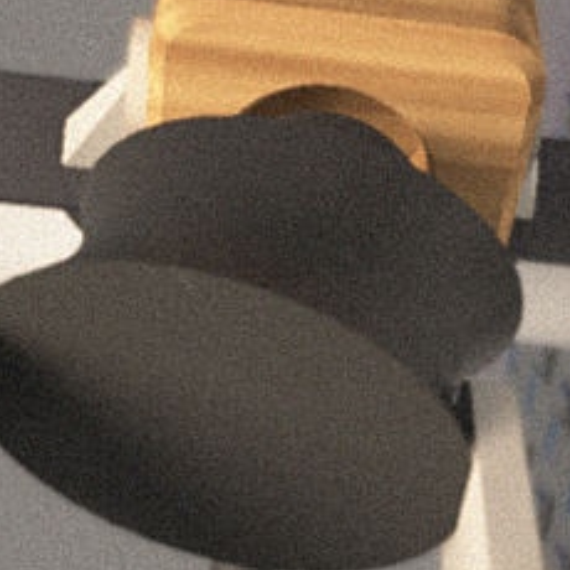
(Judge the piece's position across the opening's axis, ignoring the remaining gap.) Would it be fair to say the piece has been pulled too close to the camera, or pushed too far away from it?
pulled

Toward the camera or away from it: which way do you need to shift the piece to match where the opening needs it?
Away

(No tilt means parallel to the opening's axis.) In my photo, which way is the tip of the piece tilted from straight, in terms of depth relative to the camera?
Away from the camera

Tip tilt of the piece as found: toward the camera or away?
As found, the tip is tilted 9.9° away from the camera.

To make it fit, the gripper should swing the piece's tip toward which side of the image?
Left

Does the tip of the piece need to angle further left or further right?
Further left

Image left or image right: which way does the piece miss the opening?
Image right

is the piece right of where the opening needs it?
yes
